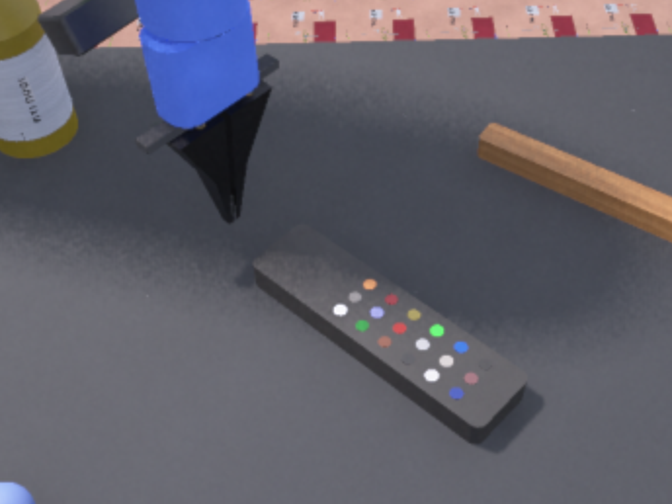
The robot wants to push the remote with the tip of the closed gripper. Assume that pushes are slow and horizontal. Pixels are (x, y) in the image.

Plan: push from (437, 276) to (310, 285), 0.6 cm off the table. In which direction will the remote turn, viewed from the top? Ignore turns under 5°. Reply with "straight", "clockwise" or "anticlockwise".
anticlockwise

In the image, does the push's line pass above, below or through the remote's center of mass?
Above it

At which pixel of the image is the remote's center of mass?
(382, 326)

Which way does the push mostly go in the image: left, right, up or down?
left
